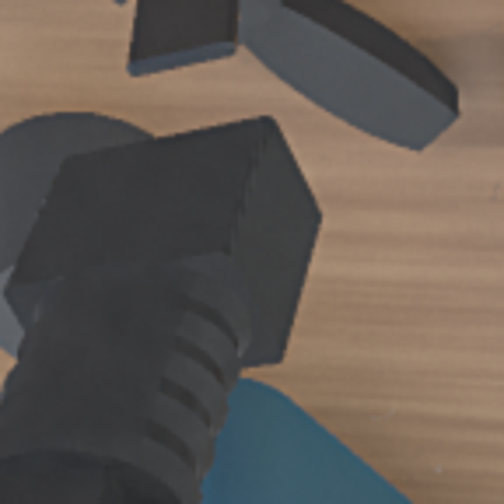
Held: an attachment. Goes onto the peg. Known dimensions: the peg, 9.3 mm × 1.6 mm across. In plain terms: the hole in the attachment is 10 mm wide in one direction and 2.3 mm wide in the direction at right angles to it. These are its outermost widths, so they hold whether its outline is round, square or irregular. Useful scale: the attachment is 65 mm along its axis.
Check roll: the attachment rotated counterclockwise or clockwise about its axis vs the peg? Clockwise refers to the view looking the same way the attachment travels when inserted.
counterclockwise
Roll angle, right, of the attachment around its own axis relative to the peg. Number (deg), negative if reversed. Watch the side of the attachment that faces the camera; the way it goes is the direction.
-6
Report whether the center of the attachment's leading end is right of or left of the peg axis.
right
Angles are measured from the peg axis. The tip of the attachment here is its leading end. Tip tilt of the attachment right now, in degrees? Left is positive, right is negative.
-10°
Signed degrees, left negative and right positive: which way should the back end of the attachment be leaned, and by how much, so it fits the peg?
+10°
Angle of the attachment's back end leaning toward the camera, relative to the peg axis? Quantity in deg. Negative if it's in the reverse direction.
0
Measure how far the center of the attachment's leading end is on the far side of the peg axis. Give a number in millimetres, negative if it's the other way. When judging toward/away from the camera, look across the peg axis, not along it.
+2
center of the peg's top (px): (180, 62)
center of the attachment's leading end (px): (190, 186)
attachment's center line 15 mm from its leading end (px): (141, 320)
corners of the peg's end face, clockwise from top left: (130, 69), (228, 47), (231, 55), (133, 76)
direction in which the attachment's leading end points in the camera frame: [0.34, -0.57, 0.74]
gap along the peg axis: 13 mm
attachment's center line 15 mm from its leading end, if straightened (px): (177, 326)
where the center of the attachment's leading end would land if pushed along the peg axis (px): (200, 80)
